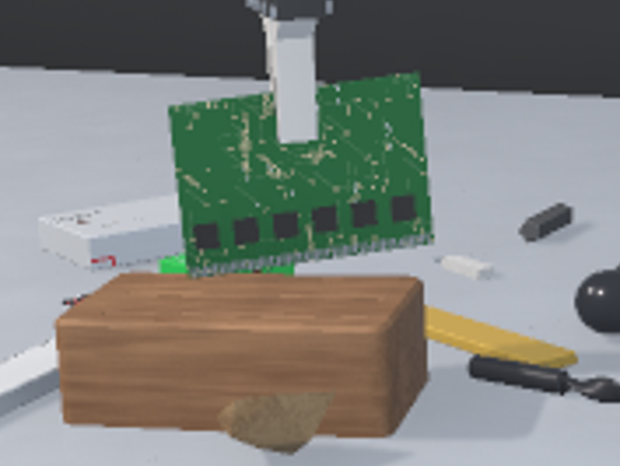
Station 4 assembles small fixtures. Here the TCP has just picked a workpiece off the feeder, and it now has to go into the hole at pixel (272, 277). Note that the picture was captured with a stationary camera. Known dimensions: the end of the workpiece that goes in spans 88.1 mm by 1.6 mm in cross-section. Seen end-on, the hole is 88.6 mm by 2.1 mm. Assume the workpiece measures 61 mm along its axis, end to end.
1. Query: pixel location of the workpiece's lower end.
(311, 260)
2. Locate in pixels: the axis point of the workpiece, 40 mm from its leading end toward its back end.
(300, 150)
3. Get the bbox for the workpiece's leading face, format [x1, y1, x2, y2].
[193, 243, 428, 278]
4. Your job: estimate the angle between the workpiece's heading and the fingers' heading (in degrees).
3.5 degrees
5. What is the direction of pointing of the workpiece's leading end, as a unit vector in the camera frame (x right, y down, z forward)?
[0.12, 0.98, 0.18]
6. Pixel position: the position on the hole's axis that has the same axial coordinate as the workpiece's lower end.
(271, 268)
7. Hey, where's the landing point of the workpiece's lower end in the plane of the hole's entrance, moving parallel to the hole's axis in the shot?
(312, 270)
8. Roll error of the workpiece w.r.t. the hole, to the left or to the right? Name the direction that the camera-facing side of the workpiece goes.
Right
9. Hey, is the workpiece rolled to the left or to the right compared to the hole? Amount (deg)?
Right, 26.4 degrees
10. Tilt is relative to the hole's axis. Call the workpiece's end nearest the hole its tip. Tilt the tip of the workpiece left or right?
Left
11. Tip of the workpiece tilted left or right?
Right
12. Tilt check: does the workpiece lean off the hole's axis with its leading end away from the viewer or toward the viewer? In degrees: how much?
Away, 2.5 degrees
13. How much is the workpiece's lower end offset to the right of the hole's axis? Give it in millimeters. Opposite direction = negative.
14.2
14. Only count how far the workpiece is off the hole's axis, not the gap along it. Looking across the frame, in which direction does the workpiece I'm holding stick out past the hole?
To the right.
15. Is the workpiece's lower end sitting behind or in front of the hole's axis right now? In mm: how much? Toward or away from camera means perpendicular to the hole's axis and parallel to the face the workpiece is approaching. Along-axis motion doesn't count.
Unclear from this view: somewhere between 4.0 mm in front and 17.0 mm behind. I'd look again from closer, or from another side.
